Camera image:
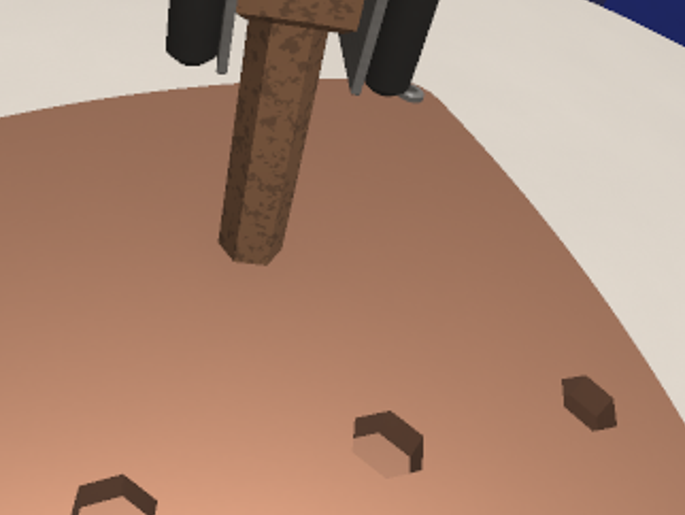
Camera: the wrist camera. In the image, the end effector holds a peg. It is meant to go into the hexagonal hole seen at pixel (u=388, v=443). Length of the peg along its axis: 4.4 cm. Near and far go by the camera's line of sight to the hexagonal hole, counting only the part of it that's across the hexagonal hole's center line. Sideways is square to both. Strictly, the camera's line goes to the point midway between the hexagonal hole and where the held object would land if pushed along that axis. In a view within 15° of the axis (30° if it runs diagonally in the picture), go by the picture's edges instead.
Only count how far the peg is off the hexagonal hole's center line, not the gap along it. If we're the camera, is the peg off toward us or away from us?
away from us
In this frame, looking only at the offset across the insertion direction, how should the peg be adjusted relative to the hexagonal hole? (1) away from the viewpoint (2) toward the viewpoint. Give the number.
2
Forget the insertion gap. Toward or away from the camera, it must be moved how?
Toward the camera
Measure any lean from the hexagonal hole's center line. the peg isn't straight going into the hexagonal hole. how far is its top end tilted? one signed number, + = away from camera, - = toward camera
+2°
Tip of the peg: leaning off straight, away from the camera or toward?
Toward
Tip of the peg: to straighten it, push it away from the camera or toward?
Away
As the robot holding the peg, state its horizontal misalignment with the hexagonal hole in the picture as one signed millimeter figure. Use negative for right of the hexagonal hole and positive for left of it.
+20.3 mm
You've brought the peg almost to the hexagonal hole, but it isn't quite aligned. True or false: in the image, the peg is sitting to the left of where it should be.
True
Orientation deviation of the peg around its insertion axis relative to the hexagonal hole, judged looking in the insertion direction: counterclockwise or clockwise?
clockwise
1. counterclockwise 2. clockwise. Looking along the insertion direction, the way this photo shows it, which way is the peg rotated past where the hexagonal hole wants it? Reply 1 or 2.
2
